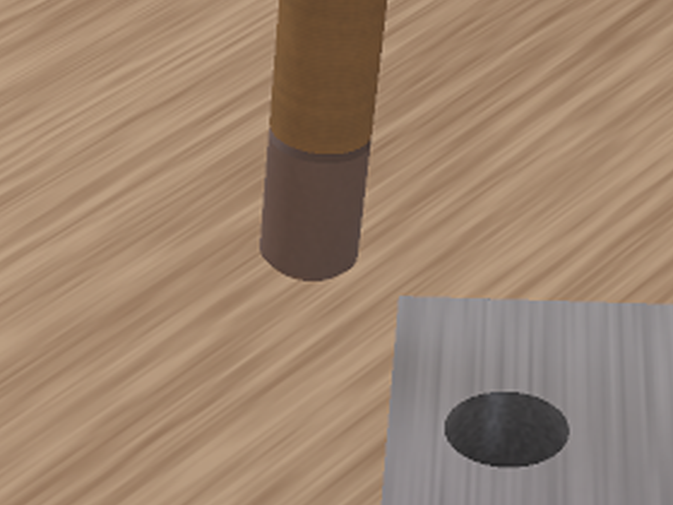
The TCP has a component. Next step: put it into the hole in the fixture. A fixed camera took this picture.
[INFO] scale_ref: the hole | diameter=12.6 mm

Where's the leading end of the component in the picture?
(307, 259)
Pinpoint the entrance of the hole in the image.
(506, 428)
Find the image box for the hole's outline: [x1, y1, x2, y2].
[444, 391, 568, 467]
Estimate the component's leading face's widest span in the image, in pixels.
78 px
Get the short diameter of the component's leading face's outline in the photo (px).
43 px
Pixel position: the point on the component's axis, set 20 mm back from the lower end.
(325, 78)
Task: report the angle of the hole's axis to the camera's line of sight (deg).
53.2°
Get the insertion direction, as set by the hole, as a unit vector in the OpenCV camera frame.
[0.01, 0.68, 0.73]
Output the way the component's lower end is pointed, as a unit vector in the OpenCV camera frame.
[-0.09, 0.68, 0.72]
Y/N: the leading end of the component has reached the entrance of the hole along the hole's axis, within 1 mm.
no
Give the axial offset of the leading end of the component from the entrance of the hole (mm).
9 mm
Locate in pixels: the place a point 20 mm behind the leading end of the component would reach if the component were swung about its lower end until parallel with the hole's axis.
(304, 77)
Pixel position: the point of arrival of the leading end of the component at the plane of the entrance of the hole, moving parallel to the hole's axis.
(309, 337)
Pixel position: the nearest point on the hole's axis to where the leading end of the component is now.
(511, 349)
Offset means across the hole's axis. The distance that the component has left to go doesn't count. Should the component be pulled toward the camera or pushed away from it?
pulled
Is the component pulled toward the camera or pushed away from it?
pushed
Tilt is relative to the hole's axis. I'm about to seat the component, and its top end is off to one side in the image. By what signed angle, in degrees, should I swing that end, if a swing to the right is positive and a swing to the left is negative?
-5.9°
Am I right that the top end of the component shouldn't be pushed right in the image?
Yes
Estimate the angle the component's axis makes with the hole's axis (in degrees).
5.9°
